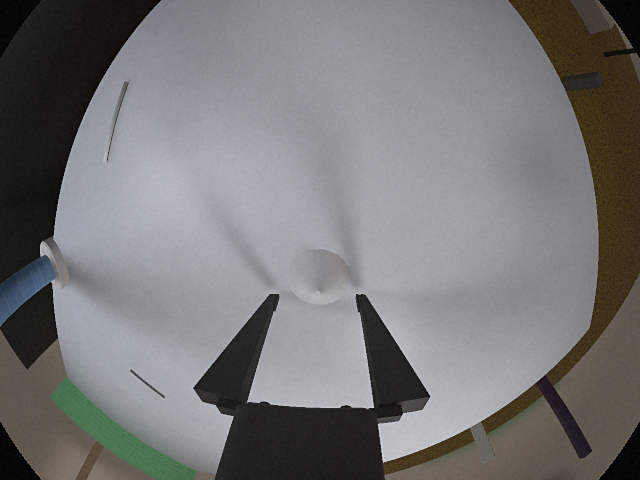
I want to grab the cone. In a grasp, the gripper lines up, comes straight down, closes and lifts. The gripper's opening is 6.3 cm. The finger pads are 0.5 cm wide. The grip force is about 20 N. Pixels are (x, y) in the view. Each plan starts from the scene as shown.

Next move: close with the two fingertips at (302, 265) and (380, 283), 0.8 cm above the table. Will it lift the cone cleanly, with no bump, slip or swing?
No.

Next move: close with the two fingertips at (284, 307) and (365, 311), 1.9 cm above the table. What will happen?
The fingers miss it, and close on air.

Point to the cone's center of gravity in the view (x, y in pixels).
(318, 282)
